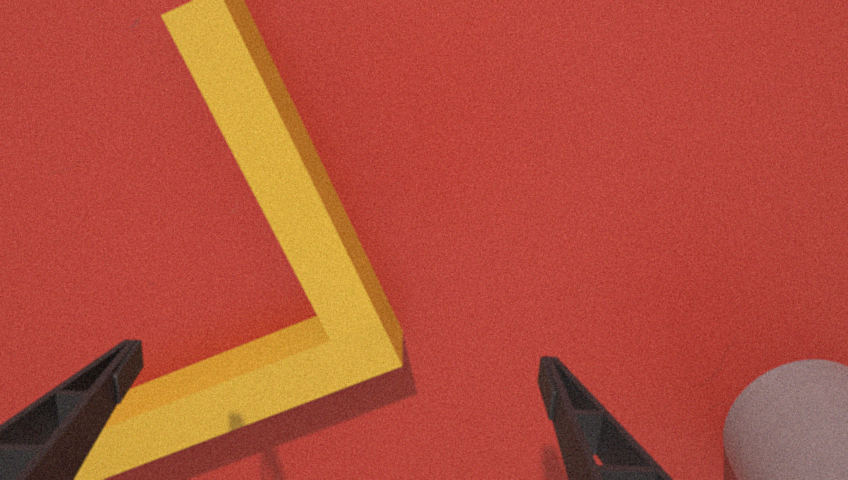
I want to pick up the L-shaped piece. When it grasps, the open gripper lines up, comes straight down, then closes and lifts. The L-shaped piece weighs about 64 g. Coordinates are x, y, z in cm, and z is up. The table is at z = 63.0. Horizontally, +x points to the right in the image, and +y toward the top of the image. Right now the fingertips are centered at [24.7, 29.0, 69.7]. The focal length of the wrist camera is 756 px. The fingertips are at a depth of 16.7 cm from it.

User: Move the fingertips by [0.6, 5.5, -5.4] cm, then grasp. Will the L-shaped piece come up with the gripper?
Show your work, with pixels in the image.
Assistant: Open fingertips: [205, 64] and [537, 82]
Their height above the table: 1.3 cm
Way in: a finger hits the L-shaped piece at [194, 56].
Answer: No
